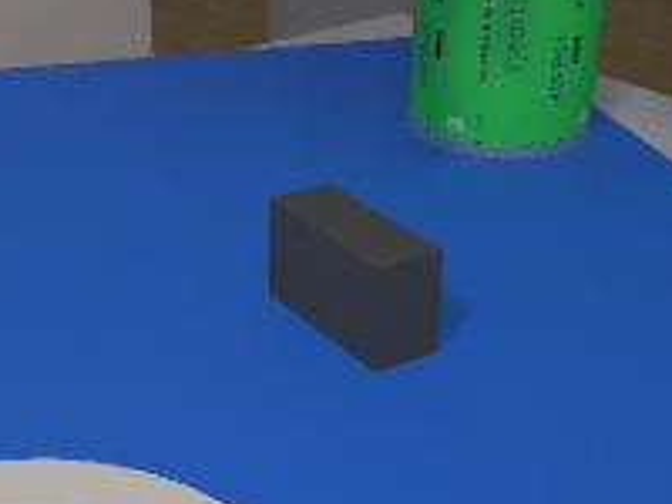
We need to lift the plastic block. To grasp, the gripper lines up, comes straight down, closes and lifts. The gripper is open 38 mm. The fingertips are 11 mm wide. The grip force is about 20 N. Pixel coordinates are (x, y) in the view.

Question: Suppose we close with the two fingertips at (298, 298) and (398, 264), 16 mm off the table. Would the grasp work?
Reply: Yes
